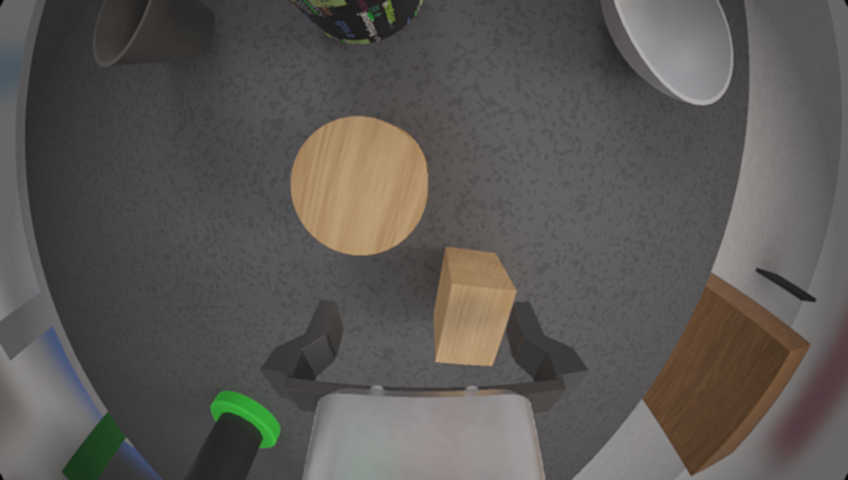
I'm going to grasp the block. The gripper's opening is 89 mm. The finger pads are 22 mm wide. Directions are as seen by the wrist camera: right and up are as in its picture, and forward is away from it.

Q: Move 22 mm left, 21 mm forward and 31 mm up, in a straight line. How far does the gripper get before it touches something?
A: About 9 mm

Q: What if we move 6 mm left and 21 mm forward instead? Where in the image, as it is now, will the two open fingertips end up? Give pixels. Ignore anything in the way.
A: (340, 307) and (490, 308)

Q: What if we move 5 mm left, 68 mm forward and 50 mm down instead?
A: (360, 355) and (475, 357)

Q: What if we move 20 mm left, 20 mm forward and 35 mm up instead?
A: (315, 247) and (466, 248)

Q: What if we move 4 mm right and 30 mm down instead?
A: (350, 367) and (512, 367)

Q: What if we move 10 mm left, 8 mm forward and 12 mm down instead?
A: (327, 331) and (486, 334)

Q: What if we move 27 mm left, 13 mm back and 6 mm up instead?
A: (283, 307) and (462, 313)

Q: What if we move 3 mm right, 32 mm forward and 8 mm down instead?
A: (358, 316) and (499, 316)
